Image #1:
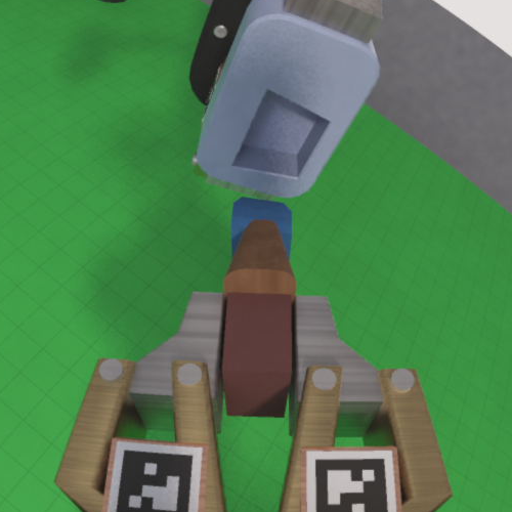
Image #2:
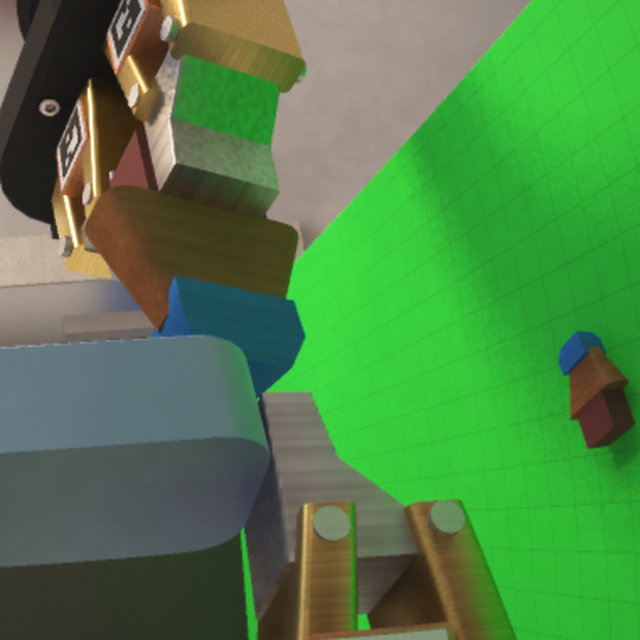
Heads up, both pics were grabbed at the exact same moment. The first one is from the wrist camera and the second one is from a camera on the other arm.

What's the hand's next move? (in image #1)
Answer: Turn the held fitting 19° clockwise, as seen from its rear end. Shift the held fitting 4 mm right and 21 mm toward the camera. Then push it straight in.

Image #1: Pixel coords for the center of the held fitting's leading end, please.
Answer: (262, 218)

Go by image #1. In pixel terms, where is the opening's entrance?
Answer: (281, 141)

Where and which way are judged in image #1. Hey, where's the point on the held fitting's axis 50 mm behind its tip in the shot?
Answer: (256, 393)

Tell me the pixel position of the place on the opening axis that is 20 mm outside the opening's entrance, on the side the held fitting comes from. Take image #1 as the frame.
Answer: (280, 196)

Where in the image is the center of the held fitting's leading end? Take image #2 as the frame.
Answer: (232, 380)

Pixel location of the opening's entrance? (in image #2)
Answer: (103, 418)

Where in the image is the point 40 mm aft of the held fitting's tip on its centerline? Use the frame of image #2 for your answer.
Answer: (188, 206)

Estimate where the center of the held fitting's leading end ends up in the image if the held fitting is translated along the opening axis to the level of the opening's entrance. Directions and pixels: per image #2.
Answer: (241, 419)

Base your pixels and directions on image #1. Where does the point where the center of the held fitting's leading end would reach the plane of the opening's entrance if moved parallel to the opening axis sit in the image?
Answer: (263, 200)
